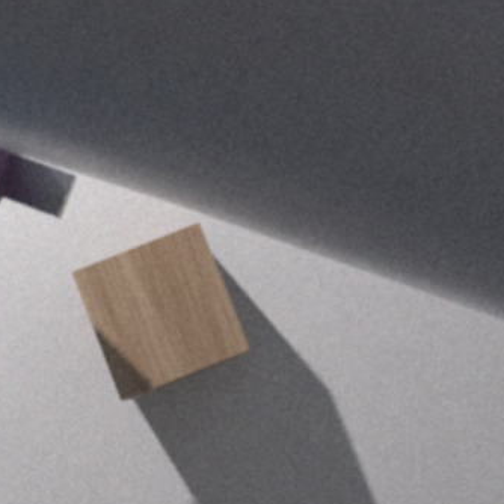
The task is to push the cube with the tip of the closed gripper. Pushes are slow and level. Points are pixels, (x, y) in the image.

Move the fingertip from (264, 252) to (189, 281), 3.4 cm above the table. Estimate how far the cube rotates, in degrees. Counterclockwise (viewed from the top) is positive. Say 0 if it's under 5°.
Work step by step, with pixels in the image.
In the image, it goes mostly left.
The center of mass is at (164, 315).
The push's line passes above the center of mass.
Pushing left, above the center of mass, turns it counterclockwise.
Answer: 23
